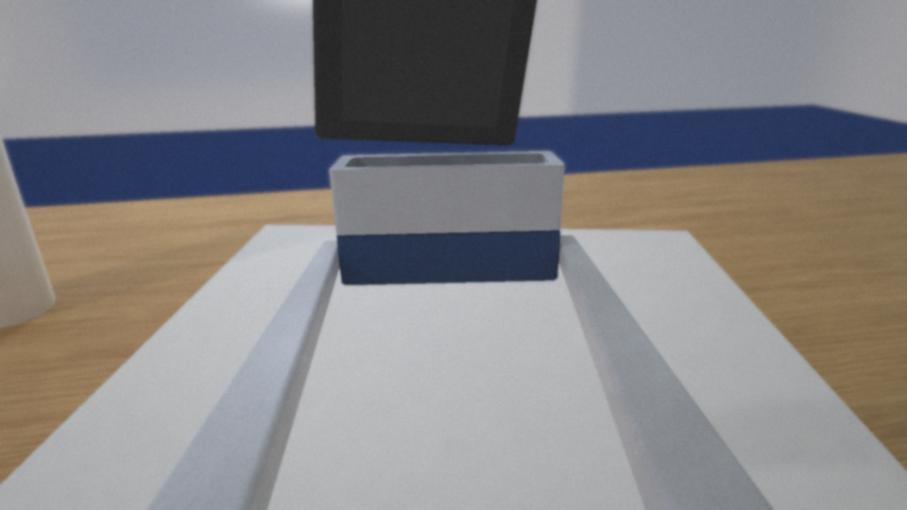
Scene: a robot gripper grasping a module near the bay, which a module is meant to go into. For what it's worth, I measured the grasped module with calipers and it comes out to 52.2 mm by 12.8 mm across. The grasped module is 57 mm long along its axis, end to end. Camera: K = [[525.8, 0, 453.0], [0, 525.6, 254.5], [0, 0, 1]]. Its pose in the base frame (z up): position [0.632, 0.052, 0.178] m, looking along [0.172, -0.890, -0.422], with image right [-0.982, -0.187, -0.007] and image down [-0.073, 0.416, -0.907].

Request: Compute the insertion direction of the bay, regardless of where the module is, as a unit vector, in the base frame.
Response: [-0.02, 0.06, -1.00]

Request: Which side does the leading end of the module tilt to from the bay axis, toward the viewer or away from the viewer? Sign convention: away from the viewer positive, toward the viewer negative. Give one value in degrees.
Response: 7

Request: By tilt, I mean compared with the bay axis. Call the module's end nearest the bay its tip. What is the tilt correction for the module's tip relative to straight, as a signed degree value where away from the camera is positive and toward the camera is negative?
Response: -7°

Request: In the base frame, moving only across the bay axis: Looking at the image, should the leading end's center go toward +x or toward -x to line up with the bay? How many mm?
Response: -x, 8 mm

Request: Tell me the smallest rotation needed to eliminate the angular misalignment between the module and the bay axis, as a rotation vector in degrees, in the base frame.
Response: [5, 8, 0]

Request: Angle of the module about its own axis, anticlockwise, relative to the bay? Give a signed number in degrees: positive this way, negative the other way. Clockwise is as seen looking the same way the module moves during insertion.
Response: 12

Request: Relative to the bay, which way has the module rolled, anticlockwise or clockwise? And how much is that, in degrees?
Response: anticlockwise, 12°
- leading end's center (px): (416, 136)
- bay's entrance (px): (446, 159)
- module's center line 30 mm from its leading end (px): (425, 13)
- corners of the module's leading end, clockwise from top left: (318, 126), (499, 134), (511, 145), (319, 138)
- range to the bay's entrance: 14.5 cm
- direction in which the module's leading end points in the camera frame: [-0.10, 0.88, 0.46]
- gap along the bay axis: 6 mm
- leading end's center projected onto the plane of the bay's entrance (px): (417, 160)
